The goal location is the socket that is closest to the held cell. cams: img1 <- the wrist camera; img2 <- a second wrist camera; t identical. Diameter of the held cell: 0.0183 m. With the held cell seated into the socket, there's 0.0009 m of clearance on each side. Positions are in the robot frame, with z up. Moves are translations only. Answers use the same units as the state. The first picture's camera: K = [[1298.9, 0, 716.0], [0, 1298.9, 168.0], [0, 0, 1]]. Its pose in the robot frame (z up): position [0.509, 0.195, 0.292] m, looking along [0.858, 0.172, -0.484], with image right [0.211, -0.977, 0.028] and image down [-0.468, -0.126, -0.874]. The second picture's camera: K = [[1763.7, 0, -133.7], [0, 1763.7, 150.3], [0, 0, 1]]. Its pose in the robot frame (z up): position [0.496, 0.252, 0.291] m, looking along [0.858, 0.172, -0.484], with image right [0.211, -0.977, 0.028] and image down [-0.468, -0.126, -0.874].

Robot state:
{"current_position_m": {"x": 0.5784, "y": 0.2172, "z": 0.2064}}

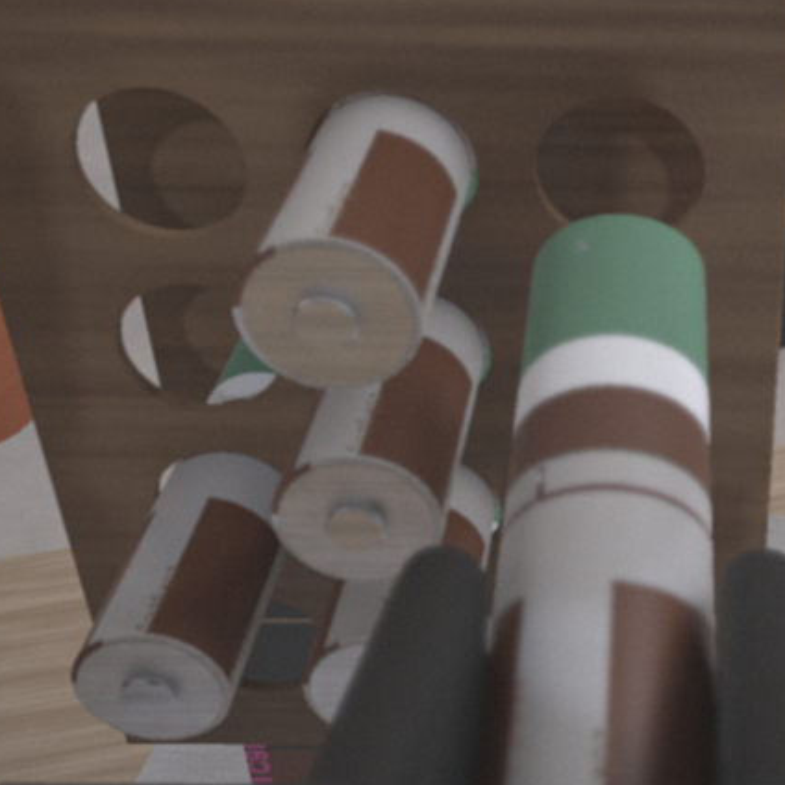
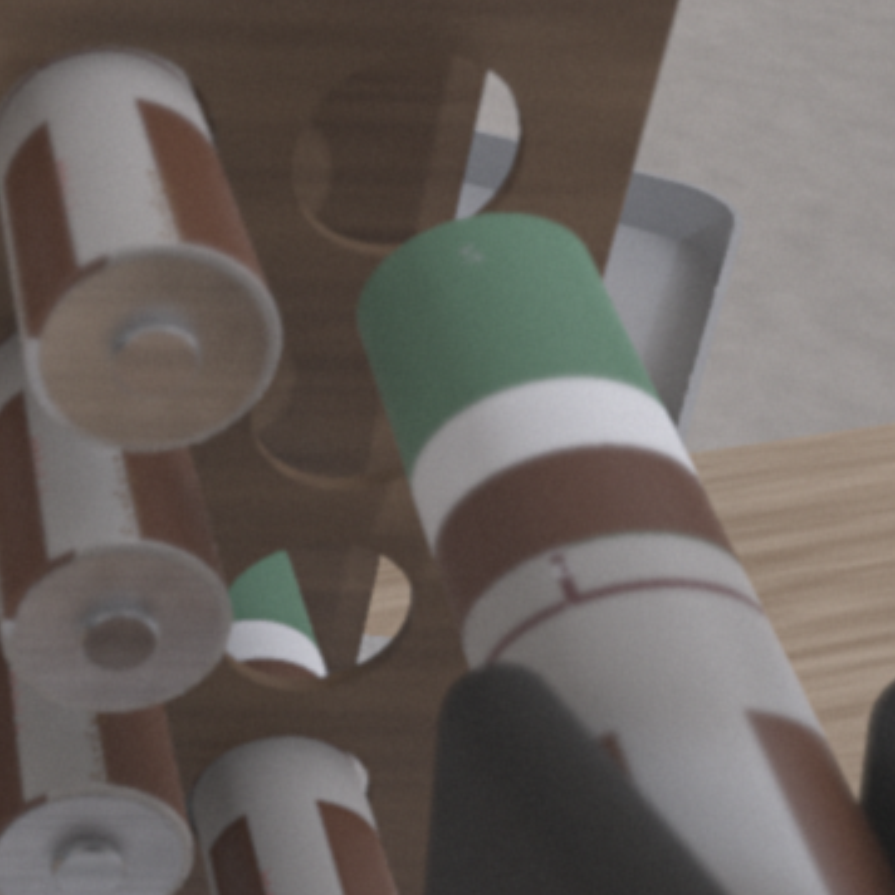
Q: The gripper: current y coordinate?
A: 0.2172 m
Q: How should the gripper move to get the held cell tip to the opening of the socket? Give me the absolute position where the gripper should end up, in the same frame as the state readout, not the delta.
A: {"x": 0.5949, "y": 0.2218, "z": 0.2094}
